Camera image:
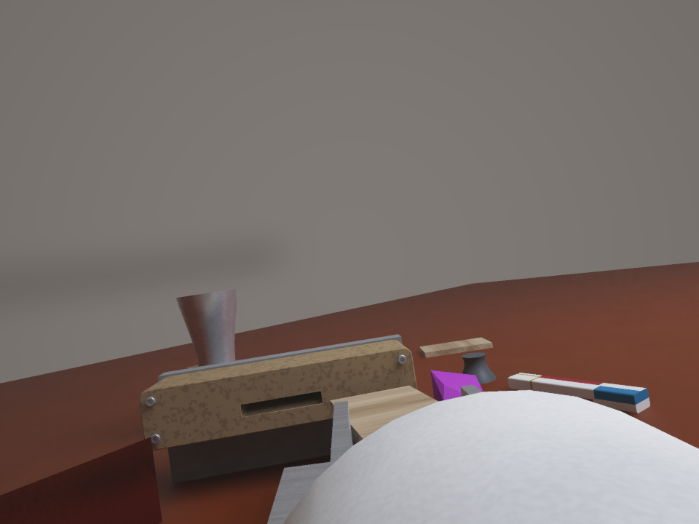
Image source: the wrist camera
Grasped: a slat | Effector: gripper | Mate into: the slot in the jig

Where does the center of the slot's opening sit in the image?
(281,404)
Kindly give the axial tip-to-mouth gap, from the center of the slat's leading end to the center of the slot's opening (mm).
12.2 mm
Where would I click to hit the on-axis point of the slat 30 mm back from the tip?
(393,415)
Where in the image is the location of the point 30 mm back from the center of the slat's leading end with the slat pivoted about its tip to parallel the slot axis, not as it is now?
(380,418)
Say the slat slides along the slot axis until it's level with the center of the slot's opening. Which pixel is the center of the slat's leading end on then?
(368,392)
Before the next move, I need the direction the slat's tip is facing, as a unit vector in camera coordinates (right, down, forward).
[-0.25, 0.07, 0.97]
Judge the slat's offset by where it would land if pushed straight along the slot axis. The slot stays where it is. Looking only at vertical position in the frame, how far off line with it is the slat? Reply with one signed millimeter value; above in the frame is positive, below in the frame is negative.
+5.0 mm
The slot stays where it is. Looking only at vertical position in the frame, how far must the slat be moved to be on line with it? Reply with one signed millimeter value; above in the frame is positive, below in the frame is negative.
-5.0 mm
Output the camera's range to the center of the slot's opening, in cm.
22.9 cm
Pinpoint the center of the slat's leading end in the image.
(371,398)
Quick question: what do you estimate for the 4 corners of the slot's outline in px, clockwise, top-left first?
(240,405), (320,391), (322,403), (242,417)
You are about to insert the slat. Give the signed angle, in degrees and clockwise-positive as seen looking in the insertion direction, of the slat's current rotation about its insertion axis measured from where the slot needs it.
+1.8°
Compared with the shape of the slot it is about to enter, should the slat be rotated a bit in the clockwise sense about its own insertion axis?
No
